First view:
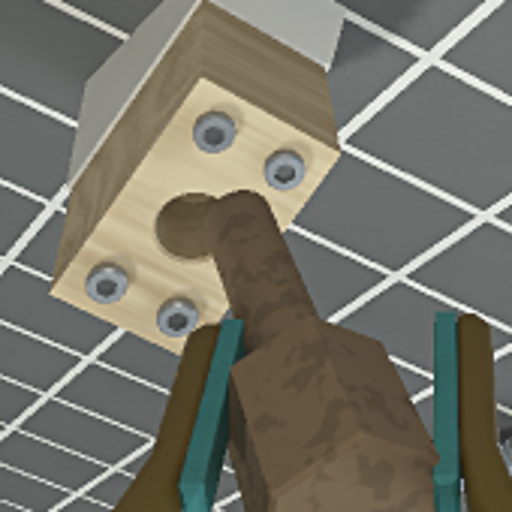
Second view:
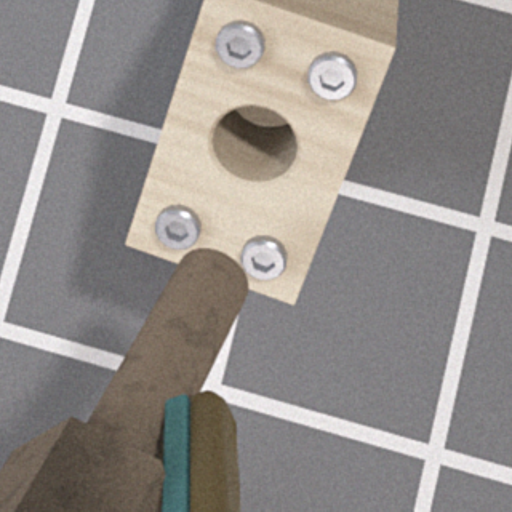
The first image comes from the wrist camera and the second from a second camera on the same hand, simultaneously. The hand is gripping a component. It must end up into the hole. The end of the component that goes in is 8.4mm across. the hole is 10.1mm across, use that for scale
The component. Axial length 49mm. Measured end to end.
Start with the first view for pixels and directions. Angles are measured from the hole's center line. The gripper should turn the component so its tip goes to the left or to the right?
So the tip goes to the right.
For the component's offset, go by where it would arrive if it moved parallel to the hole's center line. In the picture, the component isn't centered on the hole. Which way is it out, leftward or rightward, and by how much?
Rightward, 5.6 mm
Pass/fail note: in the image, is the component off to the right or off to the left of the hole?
Off to the right
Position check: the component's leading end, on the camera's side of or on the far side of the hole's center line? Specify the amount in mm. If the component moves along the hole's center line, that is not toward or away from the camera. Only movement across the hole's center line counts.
8.9 mm to the camera's side
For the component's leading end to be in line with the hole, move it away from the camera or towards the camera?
away
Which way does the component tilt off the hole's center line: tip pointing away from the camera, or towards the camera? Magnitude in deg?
1° away
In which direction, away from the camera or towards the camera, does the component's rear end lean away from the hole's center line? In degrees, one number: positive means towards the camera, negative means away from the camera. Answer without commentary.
+1
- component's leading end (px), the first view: (238, 220)
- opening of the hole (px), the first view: (193, 227)
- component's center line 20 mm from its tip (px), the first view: (276, 320)
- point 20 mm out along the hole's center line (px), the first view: (190, 325)
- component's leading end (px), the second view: (213, 279)
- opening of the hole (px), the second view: (254, 146)
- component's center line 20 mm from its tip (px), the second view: (146, 404)
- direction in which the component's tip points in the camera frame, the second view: [0.36, -0.39, 0.85]
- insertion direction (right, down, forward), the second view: [0.19, -0.34, 0.92]
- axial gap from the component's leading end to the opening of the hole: 12.5 mm
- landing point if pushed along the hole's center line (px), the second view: (229, 218)
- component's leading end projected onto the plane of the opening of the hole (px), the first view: (236, 167)
